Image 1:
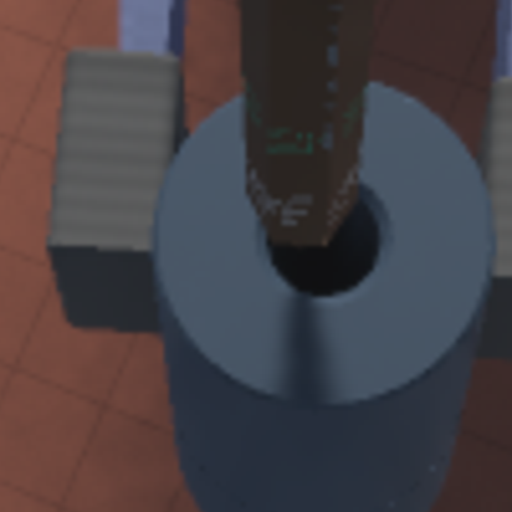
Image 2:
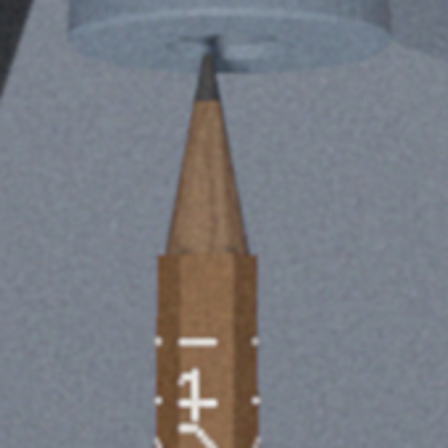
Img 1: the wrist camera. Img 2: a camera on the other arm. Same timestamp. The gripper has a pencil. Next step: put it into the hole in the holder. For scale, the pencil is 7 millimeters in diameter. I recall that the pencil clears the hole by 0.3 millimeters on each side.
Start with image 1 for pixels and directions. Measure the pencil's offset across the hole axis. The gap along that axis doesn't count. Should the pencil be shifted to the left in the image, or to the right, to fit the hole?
It should be shifted to the right.
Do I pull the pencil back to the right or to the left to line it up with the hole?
right
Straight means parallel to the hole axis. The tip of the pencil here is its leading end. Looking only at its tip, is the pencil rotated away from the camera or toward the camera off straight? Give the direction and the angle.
Away from the camera, 3°
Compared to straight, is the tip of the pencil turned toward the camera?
No
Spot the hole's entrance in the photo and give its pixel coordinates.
(323, 237)
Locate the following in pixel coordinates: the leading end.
(300, 242)
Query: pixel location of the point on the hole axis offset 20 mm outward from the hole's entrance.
(328, 153)
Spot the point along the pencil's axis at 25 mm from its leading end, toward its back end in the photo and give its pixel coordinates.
(302, 155)
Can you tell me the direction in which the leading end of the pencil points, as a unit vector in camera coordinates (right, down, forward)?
[-0.01, 0.36, 0.93]
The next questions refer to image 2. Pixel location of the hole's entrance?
(229, 47)
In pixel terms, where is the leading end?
(207, 53)
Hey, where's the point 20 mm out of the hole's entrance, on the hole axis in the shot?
(229, 343)
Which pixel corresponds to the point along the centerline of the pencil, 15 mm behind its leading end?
(207, 272)
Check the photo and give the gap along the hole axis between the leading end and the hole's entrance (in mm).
0.4
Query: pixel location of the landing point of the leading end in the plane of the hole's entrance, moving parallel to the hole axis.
(207, 48)
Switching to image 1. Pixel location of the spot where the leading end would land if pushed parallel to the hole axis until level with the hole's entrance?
(300, 244)
